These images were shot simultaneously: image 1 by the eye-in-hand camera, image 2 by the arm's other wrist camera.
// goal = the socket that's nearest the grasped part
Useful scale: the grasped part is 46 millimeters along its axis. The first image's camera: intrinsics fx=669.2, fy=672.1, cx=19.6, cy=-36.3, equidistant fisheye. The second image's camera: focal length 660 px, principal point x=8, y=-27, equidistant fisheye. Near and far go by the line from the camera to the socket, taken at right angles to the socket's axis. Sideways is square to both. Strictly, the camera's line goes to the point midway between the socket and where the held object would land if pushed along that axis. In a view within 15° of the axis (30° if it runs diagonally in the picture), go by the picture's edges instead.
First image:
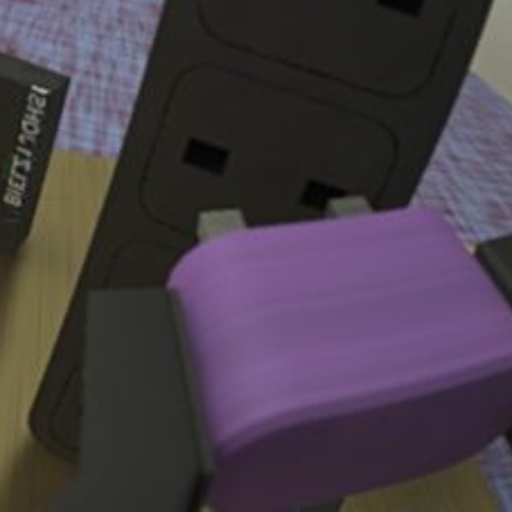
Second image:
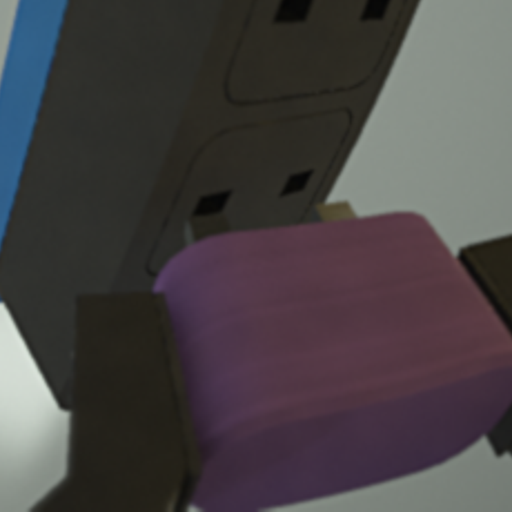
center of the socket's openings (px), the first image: x=264, y=177
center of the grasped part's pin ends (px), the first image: x=282, y=213
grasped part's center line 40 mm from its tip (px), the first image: x=368, y=410
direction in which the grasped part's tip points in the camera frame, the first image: [0.03, -0.31, 0.95]
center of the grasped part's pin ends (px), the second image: x=267, y=217
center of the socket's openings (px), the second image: x=257, y=193
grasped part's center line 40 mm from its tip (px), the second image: x=353, y=410
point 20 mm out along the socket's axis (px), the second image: x=330, y=267
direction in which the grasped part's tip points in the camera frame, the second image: [0.03, -0.31, 0.95]
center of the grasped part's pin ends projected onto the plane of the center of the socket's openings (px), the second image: x=242, y=191
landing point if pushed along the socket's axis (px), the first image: x=285, y=193
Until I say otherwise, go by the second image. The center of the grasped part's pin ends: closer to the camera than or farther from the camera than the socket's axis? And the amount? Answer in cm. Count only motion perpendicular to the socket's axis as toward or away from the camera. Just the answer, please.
closer, 0.45 cm
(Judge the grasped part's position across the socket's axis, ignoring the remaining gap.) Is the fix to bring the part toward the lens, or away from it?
Away from the lens, 4.5 mm.
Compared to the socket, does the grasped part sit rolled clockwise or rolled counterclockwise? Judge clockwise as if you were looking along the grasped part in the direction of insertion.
counterclockwise
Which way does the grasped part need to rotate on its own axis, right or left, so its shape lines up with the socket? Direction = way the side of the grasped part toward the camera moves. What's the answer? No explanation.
right
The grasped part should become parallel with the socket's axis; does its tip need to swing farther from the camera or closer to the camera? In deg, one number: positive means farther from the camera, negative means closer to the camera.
-22
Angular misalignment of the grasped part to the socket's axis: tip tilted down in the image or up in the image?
up
